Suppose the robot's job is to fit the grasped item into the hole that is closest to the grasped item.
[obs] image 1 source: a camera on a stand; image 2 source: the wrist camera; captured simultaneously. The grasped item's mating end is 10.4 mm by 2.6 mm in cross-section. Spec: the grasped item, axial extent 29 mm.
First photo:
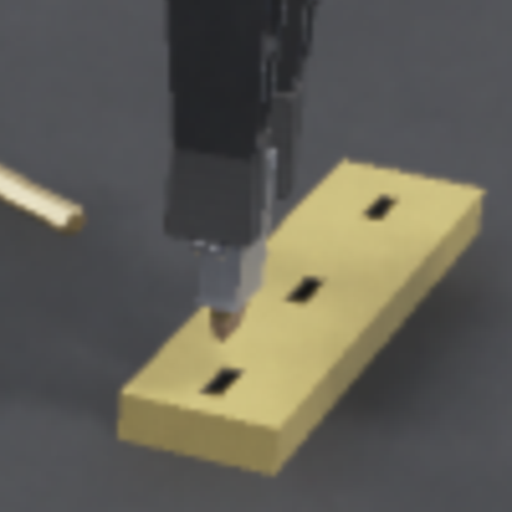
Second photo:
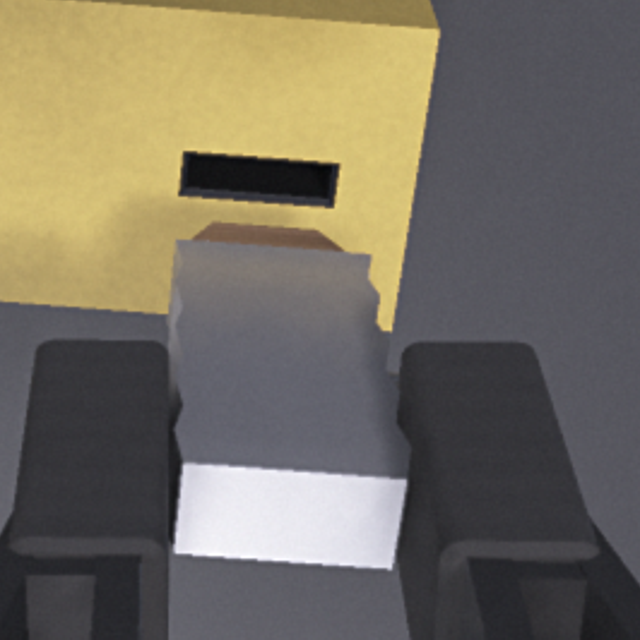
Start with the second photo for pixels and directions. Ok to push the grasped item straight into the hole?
Yes. It's lined up and straight, so slide it straight in.
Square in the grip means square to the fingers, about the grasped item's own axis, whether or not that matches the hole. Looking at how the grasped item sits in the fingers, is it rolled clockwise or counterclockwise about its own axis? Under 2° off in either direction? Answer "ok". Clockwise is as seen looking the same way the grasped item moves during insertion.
Clockwise
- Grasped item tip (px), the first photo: [227, 332]
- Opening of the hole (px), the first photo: [222, 381]
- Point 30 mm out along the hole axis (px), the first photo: [239, 202]
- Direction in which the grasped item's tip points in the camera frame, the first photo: [-0.05, 0.88, 0.48]
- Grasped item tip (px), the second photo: [263, 236]
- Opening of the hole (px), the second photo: [259, 179]
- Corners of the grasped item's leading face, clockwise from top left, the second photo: [212, 221], [317, 229], [314, 252], [210, 244]
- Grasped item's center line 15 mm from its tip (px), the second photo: [275, 363]
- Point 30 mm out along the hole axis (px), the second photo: [280, 433]
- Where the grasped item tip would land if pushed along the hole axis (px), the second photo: [259, 178]
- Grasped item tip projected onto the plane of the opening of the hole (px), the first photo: [222, 381]
